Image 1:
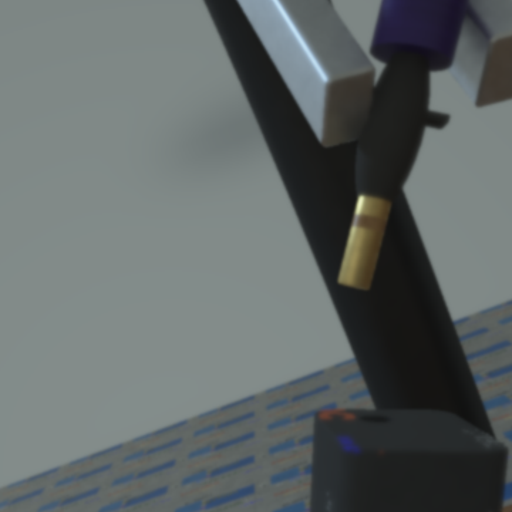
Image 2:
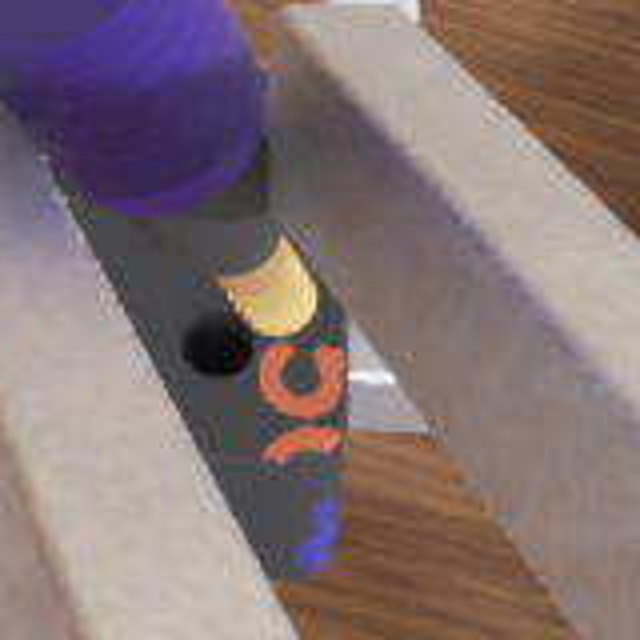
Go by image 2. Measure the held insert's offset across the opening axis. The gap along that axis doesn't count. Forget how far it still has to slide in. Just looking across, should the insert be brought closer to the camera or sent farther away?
farther away
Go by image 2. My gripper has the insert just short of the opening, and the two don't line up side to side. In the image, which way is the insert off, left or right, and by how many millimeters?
Right, 4 mm
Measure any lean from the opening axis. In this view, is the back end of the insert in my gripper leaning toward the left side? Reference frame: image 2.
Yes
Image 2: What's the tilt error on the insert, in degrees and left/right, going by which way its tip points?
12° right
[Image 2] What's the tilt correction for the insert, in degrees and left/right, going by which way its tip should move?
12° left
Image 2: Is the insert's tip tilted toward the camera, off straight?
No.
